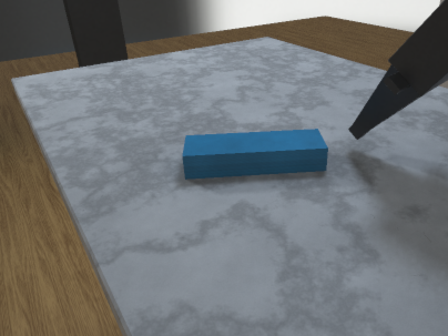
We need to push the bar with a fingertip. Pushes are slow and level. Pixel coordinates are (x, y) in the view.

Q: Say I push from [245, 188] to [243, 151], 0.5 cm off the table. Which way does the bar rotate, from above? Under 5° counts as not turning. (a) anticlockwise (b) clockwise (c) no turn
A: b

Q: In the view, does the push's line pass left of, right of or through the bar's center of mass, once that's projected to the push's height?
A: Left of it

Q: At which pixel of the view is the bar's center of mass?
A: [254, 152]

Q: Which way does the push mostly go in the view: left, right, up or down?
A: up
